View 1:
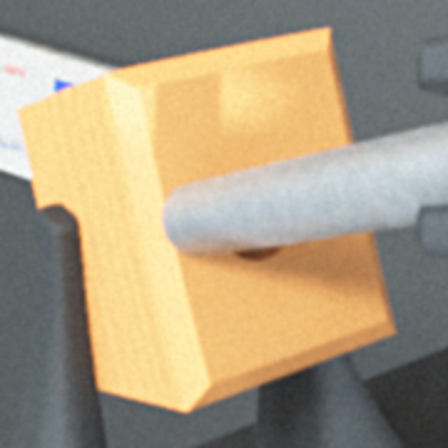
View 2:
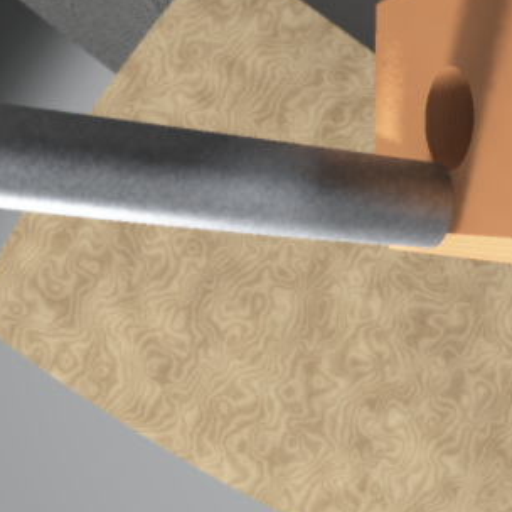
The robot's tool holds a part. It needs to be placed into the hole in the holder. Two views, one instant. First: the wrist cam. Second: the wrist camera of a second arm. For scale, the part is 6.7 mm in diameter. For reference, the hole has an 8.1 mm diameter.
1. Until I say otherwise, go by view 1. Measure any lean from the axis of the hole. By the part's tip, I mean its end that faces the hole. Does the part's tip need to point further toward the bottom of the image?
No
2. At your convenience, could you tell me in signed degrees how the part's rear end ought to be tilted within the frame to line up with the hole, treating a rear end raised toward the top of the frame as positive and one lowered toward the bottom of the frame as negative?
-3.8°
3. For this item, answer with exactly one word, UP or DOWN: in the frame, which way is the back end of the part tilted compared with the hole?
UP
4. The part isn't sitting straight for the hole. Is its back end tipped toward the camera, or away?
Away
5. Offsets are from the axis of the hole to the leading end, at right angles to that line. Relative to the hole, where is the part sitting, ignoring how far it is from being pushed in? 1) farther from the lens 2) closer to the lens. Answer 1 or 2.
2
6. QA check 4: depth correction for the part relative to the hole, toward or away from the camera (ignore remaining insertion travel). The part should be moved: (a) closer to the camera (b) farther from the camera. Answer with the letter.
b
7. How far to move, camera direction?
6.9 mm away from the camera.
